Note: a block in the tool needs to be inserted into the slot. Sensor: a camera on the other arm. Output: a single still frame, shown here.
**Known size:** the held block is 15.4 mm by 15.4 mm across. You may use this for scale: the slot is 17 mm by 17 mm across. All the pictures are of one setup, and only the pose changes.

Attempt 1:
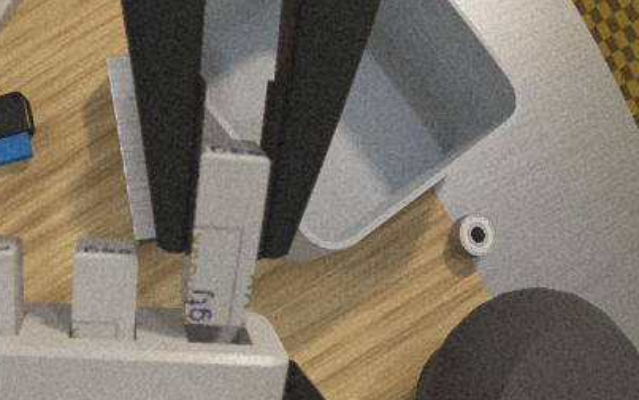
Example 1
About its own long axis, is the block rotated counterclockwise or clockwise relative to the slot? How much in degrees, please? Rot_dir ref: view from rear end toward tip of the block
0°
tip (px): (211, 311)

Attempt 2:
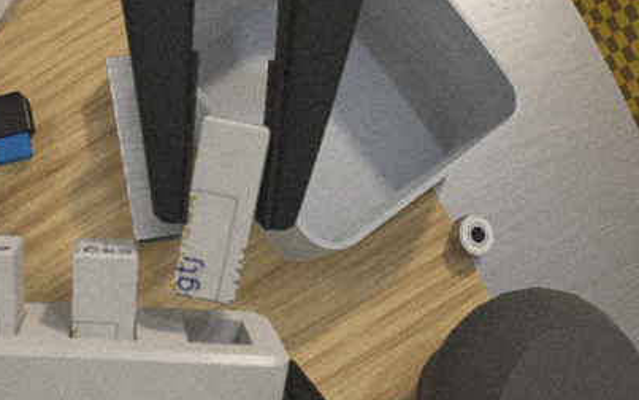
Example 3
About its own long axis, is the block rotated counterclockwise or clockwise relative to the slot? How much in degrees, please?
8° clockwise
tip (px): (202, 291)

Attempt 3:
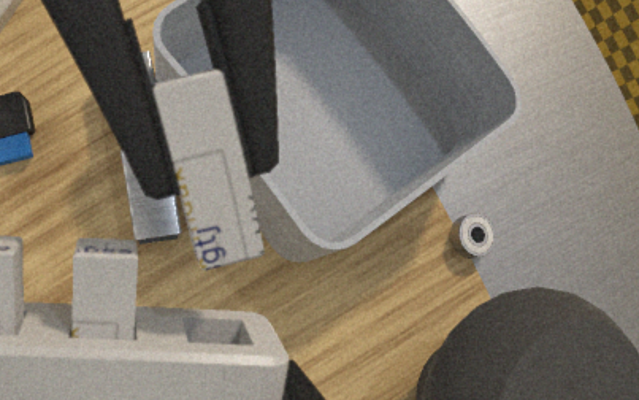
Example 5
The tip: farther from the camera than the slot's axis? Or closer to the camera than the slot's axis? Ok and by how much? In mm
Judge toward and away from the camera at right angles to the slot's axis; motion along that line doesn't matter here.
4.5 mm closer
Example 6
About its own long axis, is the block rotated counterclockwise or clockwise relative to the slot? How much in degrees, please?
0°
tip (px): (228, 255)

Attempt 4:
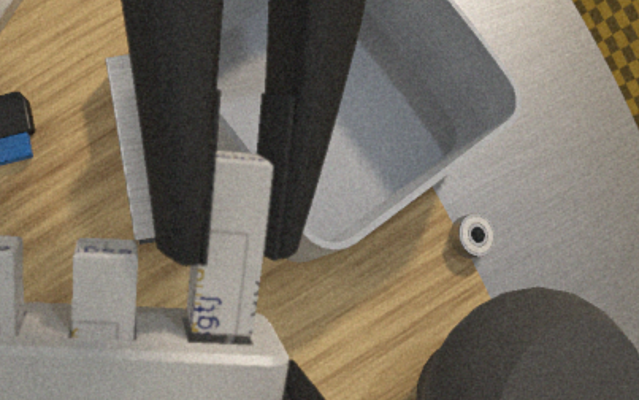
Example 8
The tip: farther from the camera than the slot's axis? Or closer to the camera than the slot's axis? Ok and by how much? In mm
0.1 mm closer
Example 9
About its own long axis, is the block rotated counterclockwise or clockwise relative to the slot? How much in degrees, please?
0°
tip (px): (218, 324)

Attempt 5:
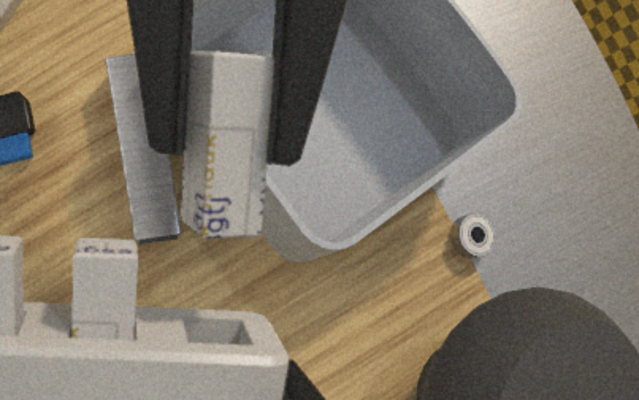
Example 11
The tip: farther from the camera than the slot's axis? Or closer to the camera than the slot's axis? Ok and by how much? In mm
2.1 mm farther
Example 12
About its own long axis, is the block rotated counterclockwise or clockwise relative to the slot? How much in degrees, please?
15° counterclockwise
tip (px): (219, 229)
